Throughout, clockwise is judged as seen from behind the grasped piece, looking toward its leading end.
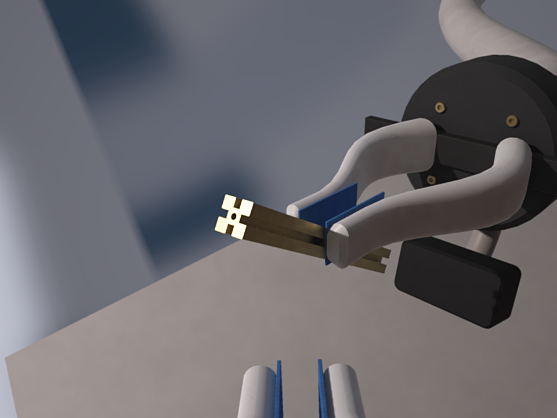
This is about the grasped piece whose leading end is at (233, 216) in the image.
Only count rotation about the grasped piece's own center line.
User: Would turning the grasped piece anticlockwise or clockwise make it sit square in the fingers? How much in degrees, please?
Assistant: 6° anticlockwise
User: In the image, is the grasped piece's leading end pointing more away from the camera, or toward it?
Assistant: Toward
